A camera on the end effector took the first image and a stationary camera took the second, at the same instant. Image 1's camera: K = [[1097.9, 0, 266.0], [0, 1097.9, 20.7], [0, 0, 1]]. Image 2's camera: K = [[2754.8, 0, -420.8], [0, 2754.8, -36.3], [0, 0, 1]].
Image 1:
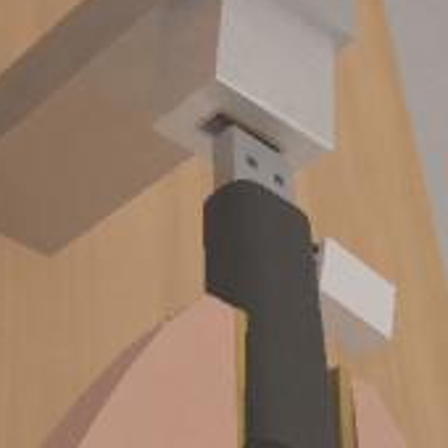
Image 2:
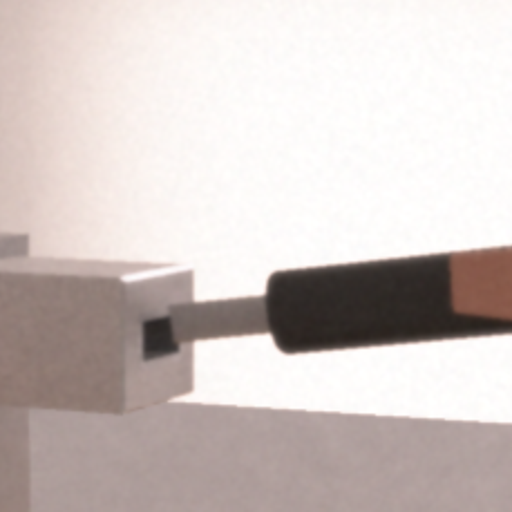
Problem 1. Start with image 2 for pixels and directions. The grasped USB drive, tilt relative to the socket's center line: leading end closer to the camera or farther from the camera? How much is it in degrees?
Farther, 1.3 deg

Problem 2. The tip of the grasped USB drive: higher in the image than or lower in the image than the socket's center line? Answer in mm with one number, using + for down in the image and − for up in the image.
-2

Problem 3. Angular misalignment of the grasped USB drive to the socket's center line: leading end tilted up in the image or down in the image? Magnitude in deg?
Down, 8.5 deg

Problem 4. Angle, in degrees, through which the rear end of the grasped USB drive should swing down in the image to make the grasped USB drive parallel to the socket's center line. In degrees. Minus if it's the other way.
8.5

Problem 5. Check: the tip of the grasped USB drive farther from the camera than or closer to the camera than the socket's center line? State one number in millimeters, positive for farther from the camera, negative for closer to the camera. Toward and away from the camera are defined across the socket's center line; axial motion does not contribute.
0

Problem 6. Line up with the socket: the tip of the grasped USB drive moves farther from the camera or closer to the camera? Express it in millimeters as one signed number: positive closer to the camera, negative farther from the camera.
0
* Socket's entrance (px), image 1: [241, 138]
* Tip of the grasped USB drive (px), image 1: [252, 151]
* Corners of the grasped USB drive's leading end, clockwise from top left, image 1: [211, 140], [232, 122], [292, 162], [271, 178]
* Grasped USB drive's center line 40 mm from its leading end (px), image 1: [269, 394]
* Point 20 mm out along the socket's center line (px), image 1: [233, 254]
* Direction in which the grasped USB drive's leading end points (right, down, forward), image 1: [-0.06, -0.61, 0.79]
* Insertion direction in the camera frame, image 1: [0.03, -0.70, 0.72]
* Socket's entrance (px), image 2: [160, 337]
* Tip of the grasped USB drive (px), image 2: [188, 321]
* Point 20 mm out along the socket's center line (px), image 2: [329, 347]
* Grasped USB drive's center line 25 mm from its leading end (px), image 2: [400, 300]
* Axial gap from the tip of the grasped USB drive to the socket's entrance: 3 mm
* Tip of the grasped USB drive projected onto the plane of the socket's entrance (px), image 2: [162, 320]
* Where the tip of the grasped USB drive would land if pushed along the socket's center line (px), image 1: [253, 134]
